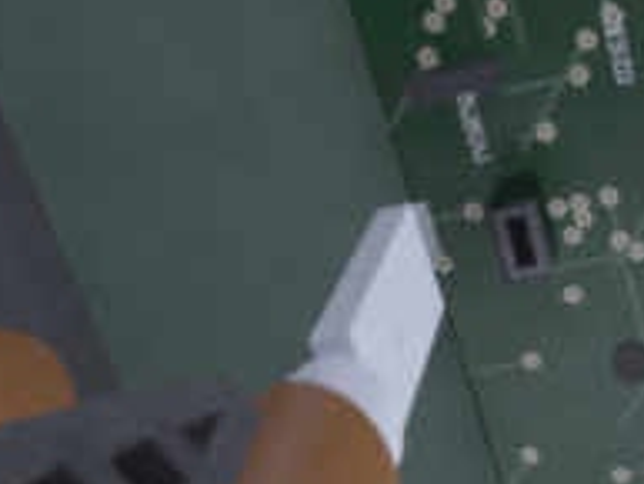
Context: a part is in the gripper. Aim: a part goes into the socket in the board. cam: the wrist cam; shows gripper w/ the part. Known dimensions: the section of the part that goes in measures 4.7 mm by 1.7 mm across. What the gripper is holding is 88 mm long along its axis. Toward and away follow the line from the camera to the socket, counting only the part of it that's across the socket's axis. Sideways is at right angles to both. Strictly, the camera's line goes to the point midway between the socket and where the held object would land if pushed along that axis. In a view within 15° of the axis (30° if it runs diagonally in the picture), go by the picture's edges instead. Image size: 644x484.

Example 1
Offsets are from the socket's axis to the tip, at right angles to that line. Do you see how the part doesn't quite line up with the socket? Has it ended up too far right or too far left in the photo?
It's ended up too far left.
